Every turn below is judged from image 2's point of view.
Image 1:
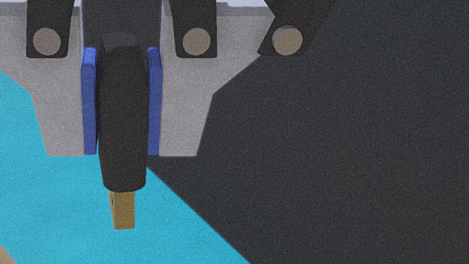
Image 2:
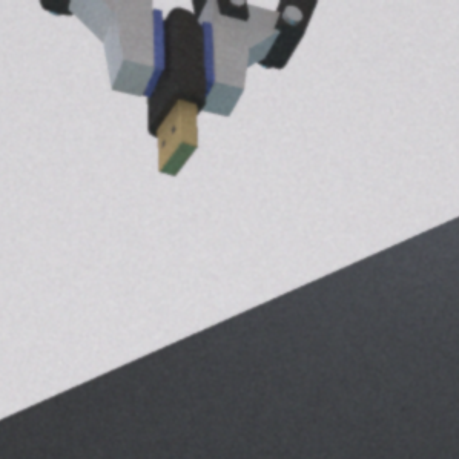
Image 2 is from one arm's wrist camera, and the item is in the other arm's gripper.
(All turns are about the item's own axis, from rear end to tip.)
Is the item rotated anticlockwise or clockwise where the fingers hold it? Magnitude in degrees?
Clockwise, 7°
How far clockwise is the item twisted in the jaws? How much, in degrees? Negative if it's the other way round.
7
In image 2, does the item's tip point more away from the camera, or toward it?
Toward
